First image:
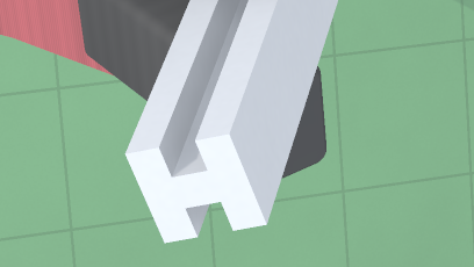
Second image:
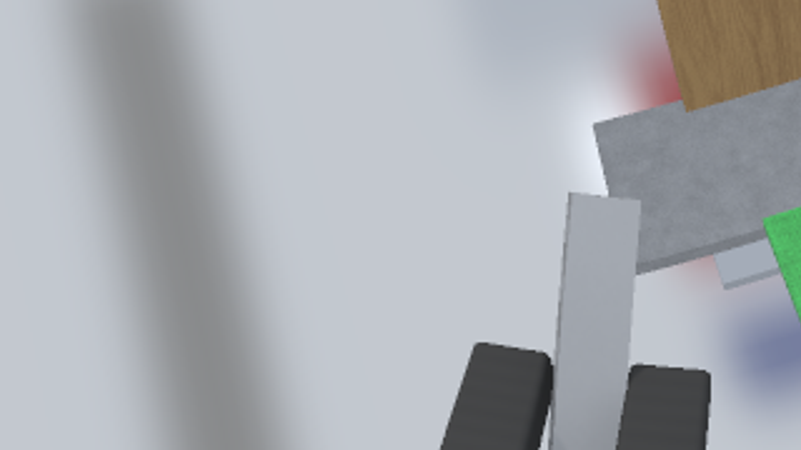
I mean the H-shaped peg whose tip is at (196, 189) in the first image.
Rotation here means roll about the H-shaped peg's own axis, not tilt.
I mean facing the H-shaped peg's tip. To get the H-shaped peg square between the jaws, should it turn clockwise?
yes
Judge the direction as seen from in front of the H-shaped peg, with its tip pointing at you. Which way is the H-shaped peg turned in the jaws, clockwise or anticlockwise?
anticlockwise
